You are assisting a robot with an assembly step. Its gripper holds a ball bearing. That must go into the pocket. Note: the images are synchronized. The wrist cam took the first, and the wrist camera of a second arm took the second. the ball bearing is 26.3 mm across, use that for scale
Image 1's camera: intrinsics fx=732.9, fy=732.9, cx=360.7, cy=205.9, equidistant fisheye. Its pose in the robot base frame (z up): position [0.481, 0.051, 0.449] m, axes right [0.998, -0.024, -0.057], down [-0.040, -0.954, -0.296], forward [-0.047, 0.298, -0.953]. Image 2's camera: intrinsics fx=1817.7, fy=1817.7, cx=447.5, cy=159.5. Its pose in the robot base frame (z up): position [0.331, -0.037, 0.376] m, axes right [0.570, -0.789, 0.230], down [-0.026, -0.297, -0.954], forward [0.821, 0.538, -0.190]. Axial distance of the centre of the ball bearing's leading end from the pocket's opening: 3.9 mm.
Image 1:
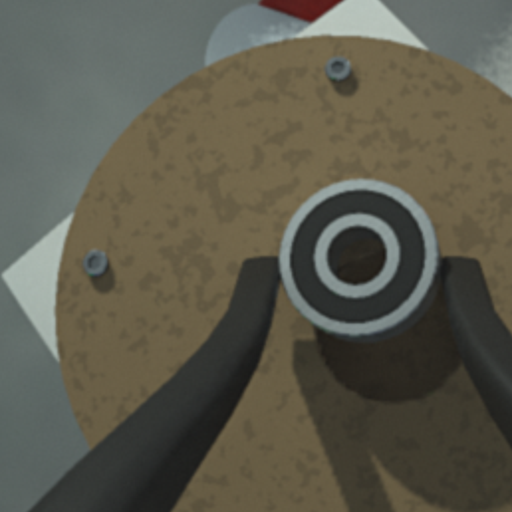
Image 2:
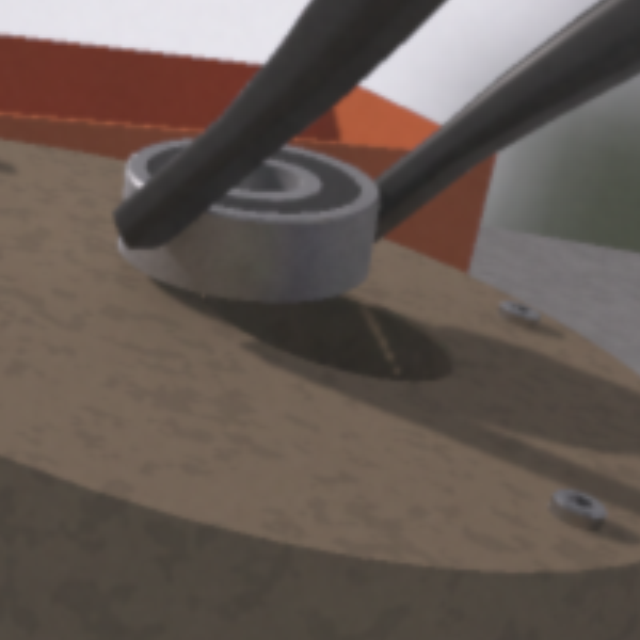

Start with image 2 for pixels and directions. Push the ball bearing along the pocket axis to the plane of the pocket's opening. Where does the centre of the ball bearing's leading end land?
(234, 288)

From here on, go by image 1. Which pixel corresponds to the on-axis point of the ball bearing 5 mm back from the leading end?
(360, 260)

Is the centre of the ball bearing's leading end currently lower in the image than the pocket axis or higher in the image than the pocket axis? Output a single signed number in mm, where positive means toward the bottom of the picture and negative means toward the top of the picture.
-9.9

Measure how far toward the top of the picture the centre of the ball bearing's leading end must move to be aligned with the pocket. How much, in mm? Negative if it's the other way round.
-9.9

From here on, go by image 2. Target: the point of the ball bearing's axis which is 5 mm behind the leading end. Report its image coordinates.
(250, 208)

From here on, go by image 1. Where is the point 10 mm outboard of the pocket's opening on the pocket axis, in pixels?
(395, 321)

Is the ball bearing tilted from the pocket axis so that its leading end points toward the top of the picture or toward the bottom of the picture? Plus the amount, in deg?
4° down

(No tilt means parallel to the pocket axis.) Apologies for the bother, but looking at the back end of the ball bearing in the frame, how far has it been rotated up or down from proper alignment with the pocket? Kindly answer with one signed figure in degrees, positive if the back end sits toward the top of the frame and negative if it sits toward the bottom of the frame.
+4°

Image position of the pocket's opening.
(392, 326)

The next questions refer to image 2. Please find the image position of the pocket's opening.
(330, 324)

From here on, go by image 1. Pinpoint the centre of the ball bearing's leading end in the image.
(365, 267)

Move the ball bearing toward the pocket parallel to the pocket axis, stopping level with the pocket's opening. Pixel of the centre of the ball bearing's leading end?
(365, 270)

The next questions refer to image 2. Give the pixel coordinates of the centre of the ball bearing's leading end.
(245, 253)

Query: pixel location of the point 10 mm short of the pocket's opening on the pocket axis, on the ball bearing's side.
(359, 236)

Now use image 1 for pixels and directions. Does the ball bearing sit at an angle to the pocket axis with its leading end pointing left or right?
Right

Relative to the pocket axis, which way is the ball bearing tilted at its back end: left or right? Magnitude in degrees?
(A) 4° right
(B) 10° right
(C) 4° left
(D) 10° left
D

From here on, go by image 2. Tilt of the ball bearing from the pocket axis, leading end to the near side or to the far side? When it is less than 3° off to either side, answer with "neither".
Far side

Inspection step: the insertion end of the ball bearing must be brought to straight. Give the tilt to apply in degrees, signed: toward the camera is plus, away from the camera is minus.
6°
